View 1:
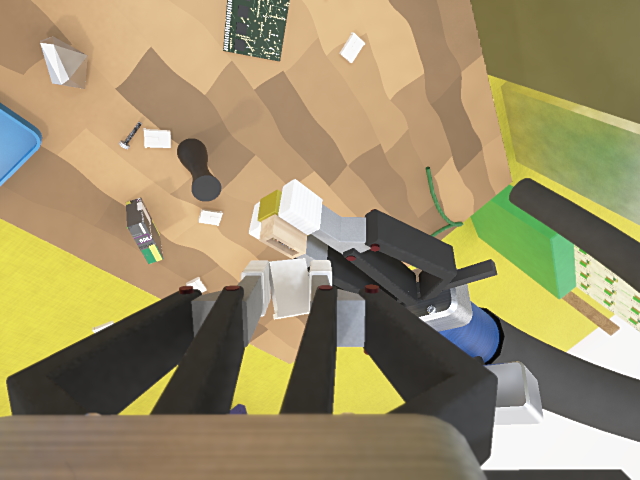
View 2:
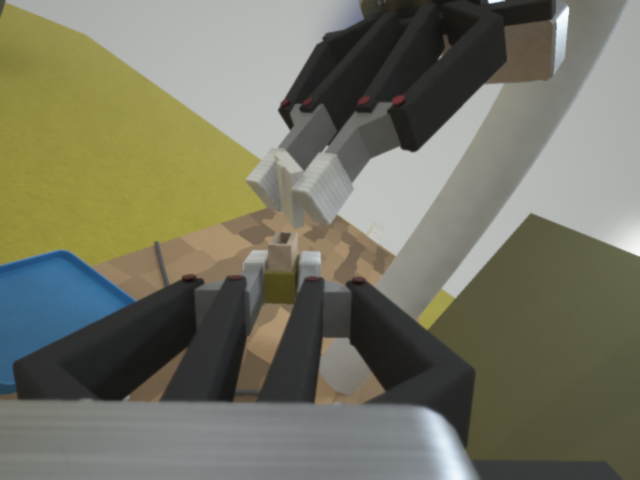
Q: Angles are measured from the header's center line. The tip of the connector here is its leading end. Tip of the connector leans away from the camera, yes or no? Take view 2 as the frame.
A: Yes
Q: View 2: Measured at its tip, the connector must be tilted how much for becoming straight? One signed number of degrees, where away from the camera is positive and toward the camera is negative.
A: -21°
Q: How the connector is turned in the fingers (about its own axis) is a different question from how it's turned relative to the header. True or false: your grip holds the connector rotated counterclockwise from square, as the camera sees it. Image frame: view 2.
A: False
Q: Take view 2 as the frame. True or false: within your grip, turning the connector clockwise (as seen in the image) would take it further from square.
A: True
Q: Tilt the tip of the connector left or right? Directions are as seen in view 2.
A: Left
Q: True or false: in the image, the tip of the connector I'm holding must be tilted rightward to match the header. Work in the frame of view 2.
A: False
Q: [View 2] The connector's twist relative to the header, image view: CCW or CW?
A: CCW
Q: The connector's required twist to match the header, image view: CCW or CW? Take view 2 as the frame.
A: CW
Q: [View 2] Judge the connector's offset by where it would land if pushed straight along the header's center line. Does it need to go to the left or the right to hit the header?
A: left
